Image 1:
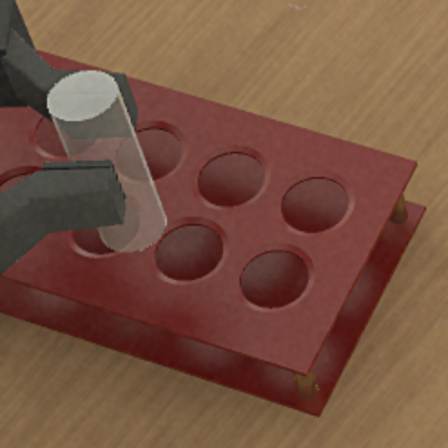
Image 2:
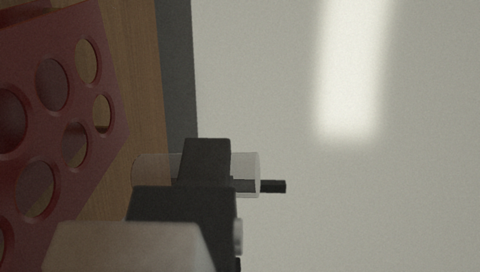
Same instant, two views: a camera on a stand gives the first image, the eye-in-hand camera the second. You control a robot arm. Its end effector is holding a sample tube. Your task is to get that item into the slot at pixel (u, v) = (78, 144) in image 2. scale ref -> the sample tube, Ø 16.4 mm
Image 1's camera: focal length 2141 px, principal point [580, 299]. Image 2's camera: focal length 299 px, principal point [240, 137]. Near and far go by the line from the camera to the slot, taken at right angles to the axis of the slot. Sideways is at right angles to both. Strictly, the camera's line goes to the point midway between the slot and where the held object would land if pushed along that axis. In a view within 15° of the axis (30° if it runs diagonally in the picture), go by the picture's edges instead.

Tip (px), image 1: [134, 229]
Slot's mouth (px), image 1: [188, 250]
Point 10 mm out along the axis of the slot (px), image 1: [180, 228]
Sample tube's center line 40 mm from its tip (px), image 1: [89, 113]
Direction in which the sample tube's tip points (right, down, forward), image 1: [0.10, 0.64, 0.76]
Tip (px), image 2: [140, 175]
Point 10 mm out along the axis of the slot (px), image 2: [104, 145]
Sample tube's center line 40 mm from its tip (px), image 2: [242, 174]
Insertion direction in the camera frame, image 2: [-1.00, -0.01, 0.03]
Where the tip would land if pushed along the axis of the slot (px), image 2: [81, 174]
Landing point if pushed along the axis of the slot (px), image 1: [154, 280]
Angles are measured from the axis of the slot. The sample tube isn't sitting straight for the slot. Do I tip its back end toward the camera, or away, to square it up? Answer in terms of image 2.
Away
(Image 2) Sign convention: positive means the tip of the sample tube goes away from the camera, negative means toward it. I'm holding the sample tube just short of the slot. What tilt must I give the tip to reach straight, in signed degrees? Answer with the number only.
-9
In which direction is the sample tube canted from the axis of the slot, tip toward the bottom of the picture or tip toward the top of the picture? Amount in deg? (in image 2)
Down, 1°
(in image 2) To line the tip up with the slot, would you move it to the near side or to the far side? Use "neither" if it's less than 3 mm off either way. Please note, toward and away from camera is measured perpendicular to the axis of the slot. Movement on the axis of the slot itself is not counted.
Near side
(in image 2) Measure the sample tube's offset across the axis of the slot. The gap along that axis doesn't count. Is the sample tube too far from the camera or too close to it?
Too far from the camera, by 3.7 mm.
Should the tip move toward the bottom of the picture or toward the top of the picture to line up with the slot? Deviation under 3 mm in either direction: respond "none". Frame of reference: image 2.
Up
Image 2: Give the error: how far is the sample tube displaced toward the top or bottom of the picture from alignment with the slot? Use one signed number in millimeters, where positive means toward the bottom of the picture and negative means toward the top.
+11.1 mm
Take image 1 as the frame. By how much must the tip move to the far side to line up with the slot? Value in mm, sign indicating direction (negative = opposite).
5.3
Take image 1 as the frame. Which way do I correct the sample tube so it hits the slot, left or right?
right
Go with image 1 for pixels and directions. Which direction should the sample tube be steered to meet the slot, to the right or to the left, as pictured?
It should be steered to the right.
